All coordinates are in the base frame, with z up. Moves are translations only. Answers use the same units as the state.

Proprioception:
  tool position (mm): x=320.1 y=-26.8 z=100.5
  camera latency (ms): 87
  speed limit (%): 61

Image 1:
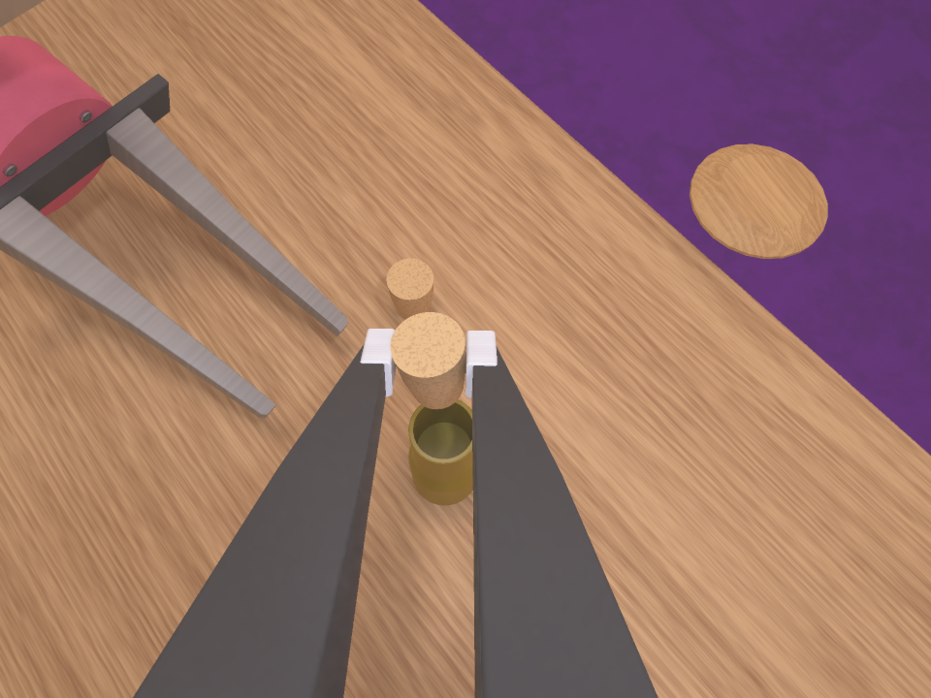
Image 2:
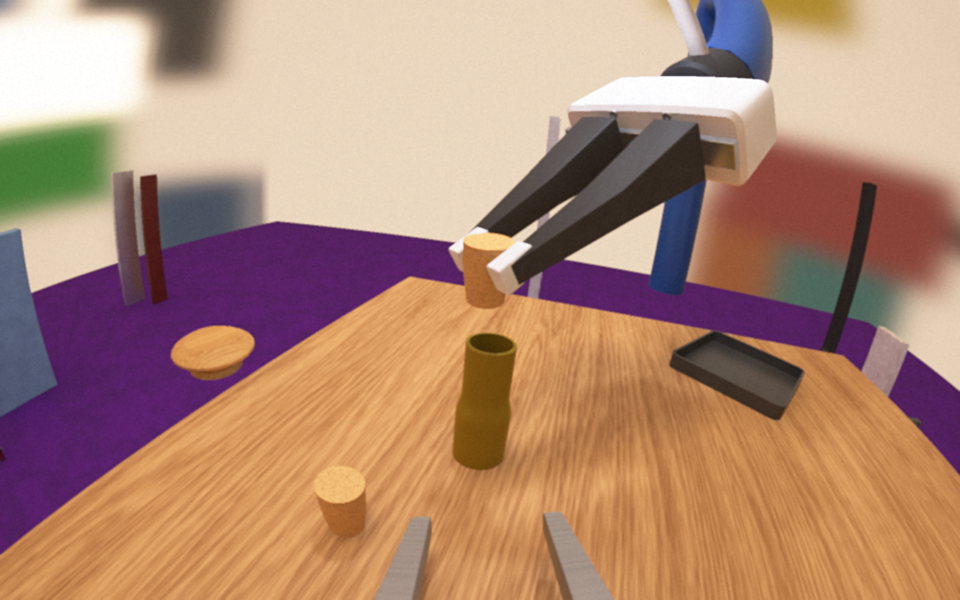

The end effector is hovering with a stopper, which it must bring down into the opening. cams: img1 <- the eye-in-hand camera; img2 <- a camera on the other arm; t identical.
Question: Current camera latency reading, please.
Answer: 87 ms
